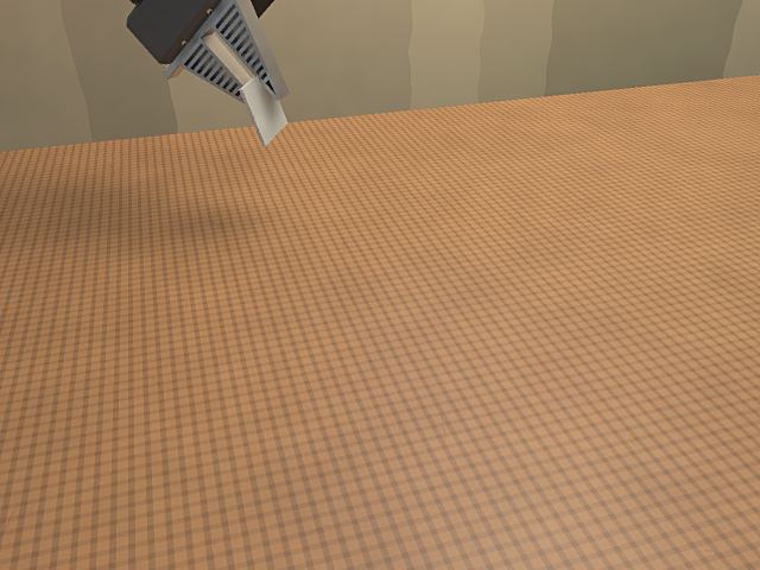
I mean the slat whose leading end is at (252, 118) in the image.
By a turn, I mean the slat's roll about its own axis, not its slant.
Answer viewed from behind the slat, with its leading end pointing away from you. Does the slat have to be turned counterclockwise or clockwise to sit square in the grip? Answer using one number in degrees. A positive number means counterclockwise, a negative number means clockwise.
-29
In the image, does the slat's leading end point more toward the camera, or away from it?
Toward
